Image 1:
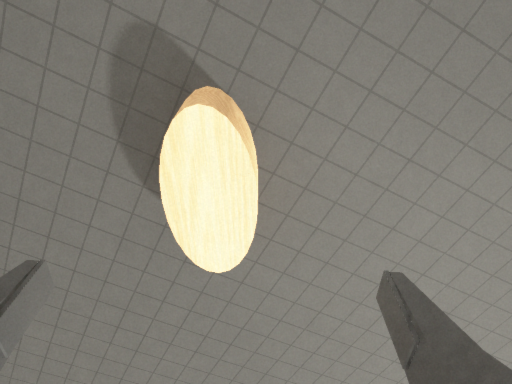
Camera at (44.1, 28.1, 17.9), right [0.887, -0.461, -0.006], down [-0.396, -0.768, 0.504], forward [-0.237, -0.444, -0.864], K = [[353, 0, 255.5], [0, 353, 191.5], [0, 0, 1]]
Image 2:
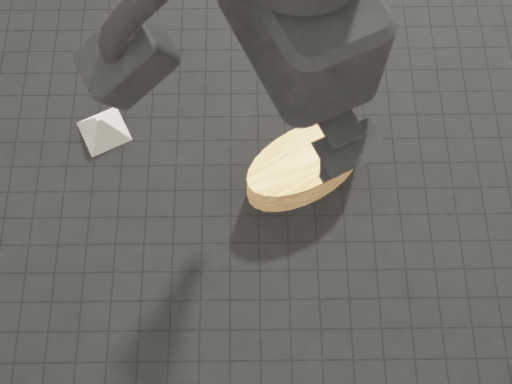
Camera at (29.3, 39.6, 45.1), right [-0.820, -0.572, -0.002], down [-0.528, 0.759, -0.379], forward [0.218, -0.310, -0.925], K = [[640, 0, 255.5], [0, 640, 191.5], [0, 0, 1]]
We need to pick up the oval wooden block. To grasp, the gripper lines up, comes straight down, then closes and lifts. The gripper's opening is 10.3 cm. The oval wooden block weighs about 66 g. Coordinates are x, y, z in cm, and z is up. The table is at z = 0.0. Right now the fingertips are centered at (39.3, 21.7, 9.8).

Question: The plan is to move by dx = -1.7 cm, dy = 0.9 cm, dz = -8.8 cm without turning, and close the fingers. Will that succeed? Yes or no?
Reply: Yes

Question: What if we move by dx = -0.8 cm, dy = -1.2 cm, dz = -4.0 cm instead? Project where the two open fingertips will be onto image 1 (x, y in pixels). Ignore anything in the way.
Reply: (104, 233) and (343, 241)

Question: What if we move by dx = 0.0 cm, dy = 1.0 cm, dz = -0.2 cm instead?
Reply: (30, 245) and (365, 256)

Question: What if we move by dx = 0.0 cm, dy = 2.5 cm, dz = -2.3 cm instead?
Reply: (32, 174) and (336, 185)

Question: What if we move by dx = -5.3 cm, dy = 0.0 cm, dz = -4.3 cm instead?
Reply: (11, 246) and (238, 254)
